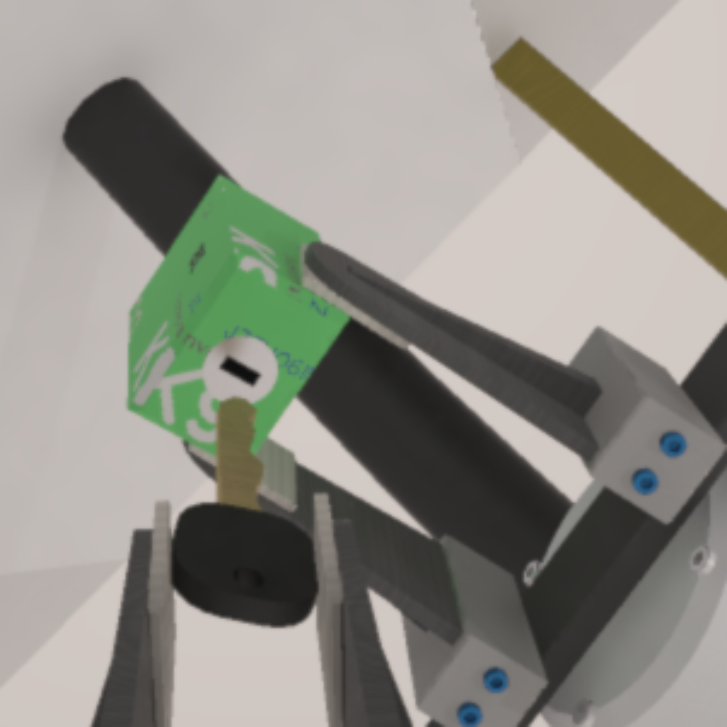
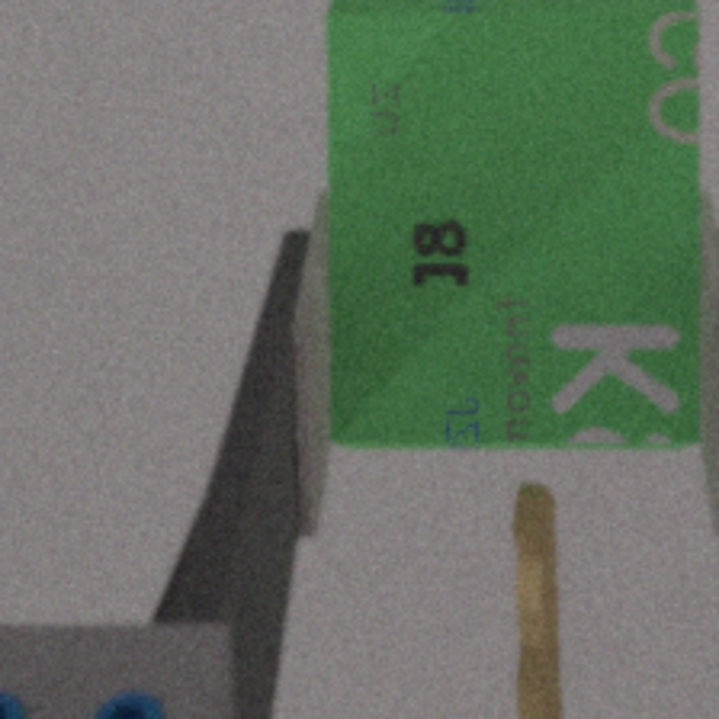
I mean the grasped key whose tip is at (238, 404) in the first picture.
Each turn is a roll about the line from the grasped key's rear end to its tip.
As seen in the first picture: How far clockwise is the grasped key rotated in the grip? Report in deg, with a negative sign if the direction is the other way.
16
